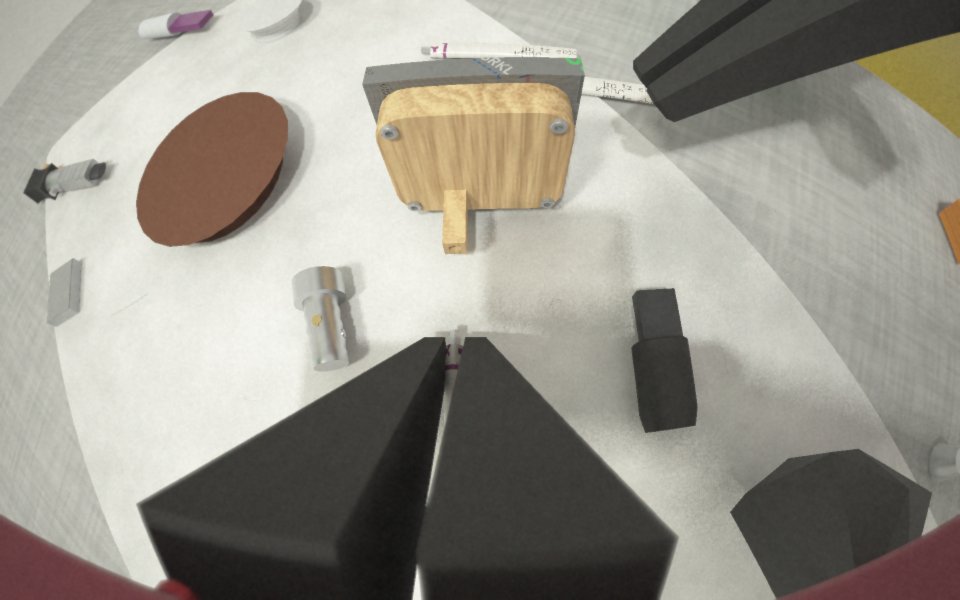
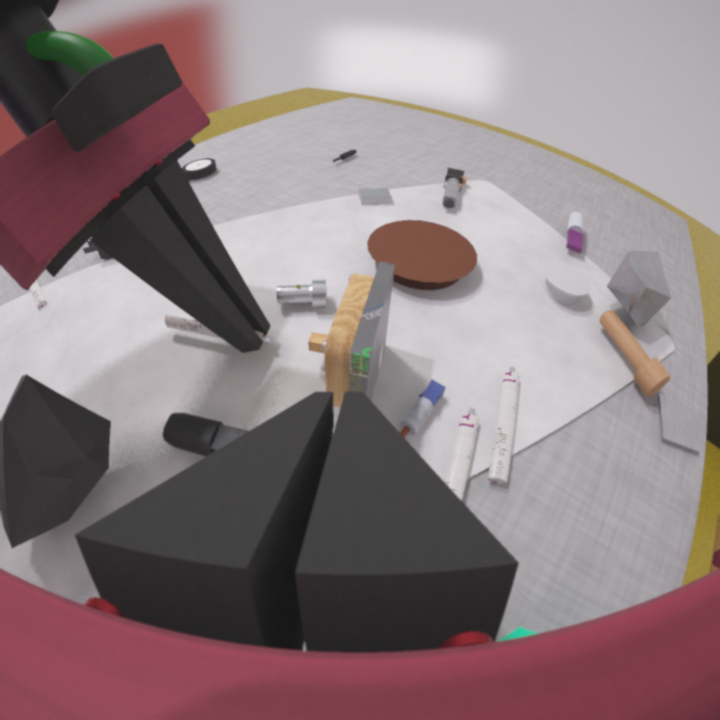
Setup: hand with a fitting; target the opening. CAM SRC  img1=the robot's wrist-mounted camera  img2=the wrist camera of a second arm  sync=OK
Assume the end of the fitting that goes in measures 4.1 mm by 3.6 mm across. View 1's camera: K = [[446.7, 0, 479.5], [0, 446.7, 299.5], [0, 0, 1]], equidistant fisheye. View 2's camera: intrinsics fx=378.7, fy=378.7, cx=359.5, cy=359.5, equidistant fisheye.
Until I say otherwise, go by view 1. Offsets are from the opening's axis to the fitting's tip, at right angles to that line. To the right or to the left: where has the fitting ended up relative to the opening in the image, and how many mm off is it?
To the right, 0.9 mm
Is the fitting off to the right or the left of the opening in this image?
The right
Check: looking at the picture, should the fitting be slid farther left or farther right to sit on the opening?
Farther left
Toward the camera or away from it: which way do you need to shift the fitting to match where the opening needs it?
Toward
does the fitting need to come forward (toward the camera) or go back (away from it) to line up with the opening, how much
forward, 6.7 mm
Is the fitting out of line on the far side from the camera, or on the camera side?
On the far side from the camera, 6.7 mm.
